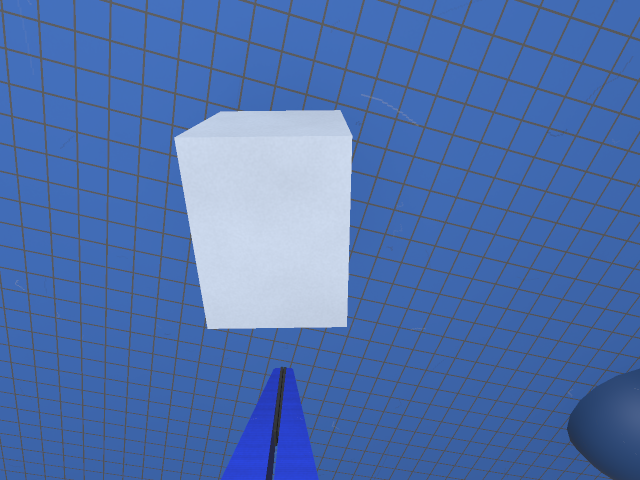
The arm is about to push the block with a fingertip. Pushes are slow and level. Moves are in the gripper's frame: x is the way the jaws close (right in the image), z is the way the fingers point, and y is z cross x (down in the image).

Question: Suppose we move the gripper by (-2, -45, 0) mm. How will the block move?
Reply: It slides along with almost no turn.
